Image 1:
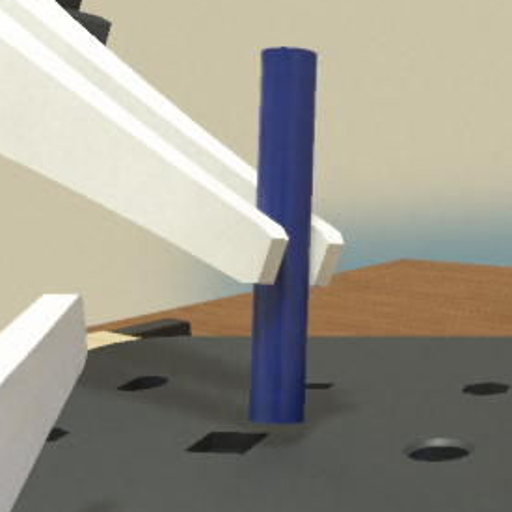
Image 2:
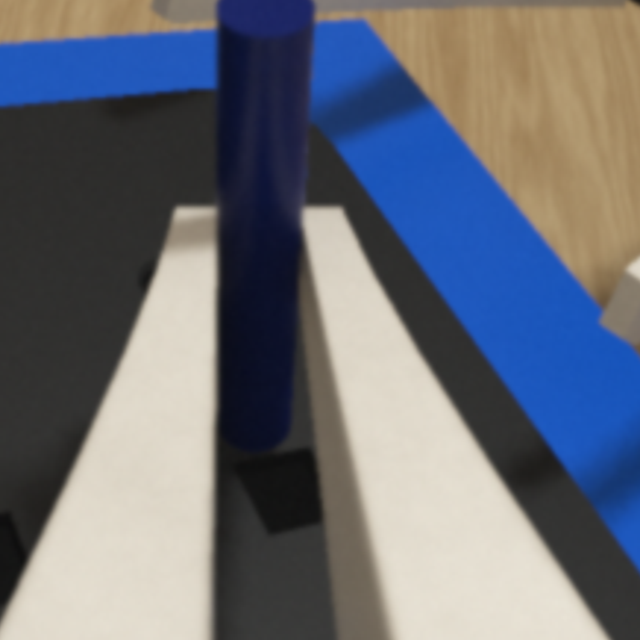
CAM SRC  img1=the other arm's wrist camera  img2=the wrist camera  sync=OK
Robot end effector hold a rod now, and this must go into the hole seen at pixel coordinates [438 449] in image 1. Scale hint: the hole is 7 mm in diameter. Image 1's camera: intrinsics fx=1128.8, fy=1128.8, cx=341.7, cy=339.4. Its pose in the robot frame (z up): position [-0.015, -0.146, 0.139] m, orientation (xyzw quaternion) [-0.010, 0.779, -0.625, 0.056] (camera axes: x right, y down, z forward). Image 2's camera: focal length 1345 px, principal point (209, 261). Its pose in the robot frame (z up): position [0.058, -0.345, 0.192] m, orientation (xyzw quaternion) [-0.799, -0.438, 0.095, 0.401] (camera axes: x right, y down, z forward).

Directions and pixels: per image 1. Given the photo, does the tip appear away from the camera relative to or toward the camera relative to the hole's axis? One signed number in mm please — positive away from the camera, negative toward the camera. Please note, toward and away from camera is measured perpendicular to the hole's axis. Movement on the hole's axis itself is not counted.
8.3
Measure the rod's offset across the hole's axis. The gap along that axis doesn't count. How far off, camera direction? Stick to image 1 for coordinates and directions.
8.3 mm too far from the camera.
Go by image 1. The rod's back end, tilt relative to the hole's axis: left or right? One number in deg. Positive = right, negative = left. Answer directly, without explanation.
6
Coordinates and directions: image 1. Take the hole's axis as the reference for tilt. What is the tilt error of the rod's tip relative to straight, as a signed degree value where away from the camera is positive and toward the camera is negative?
-10°
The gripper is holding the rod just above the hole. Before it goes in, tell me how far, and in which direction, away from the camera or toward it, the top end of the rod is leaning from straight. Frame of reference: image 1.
10 degrees, away from the camera
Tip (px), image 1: (276, 420)
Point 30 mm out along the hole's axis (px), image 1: (423, 190)
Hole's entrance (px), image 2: (177, 283)
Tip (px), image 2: (254, 422)
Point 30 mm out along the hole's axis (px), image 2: (240, 39)
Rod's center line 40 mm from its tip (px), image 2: (264, 64)
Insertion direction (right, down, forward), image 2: [-0.20, 0.72, 0.66]
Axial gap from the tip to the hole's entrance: 2.5 mm
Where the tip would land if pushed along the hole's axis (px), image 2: (247, 440)
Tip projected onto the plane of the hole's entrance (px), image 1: (278, 440)
